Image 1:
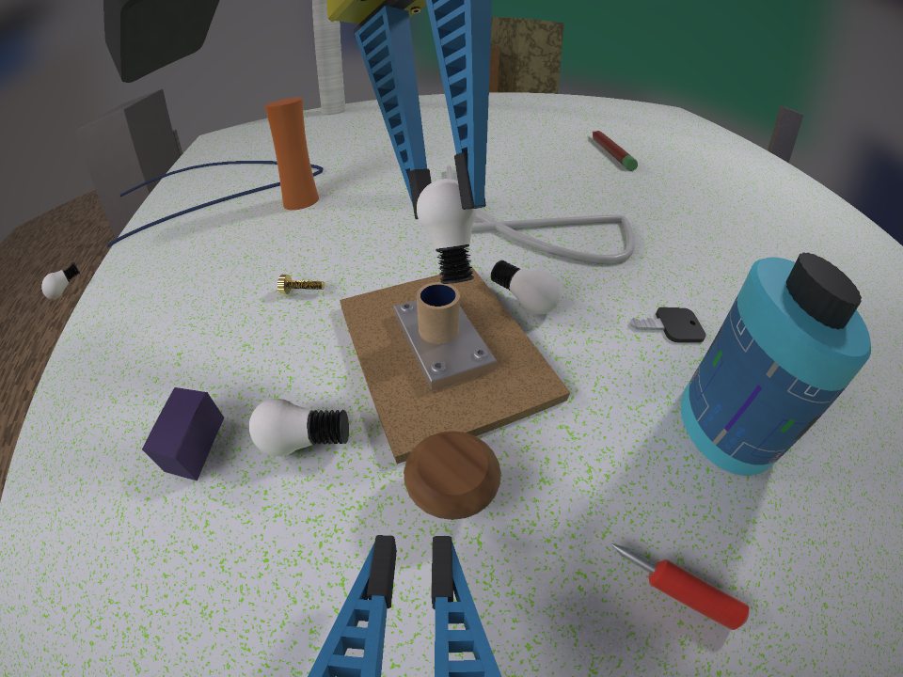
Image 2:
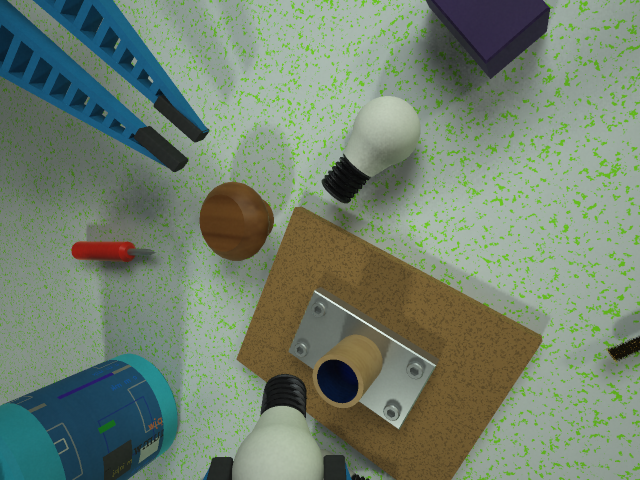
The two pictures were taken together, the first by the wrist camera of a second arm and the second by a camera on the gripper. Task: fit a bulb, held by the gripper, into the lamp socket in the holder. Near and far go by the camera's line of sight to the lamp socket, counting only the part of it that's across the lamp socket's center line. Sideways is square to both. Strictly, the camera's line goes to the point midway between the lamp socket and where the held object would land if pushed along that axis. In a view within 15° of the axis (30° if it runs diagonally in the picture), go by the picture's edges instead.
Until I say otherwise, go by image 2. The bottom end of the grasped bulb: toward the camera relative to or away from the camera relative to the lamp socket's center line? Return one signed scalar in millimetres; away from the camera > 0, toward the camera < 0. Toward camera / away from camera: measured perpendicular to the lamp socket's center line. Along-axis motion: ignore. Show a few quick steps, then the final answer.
Image 2: leading end at (285, 389), lamp socket at (337, 381)
Image 1: leading end at (457, 280), lamp socket at (438, 295)
Let g be the gap along the axis, d the offset away from image 2's camera, and s the offset downward in image 2
s ≈ -9.6 mm
In image 2 it looks 13.8 mm out along the axis: 0.58 g + 0.82 d + 0.05 s = 13.8
In image 1 it looks 5.5 mm out along the axis: 0.78 g + 0.03 d + 0.62 s = 5.5
Solving: g = 14.4 mm, d = 7.2 mm
=> 7.2
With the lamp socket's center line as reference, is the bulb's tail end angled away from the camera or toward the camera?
Toward
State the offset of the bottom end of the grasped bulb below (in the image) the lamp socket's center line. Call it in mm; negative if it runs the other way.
-9.6
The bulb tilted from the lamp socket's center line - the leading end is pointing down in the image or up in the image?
Up
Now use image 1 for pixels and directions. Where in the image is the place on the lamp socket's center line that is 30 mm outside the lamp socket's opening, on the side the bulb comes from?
(437, 235)
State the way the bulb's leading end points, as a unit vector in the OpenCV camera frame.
[0.14, 0.96, 0.25]
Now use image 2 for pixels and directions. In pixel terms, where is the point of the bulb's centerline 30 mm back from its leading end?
(278, 474)
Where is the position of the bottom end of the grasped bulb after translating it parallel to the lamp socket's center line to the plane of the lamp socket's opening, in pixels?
(306, 371)
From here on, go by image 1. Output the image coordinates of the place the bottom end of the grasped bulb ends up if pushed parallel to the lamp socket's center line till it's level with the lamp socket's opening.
(456, 308)
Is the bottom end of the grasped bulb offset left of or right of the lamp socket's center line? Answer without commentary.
Right
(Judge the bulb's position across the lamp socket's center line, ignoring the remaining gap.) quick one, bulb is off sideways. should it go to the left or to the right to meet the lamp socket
to the left
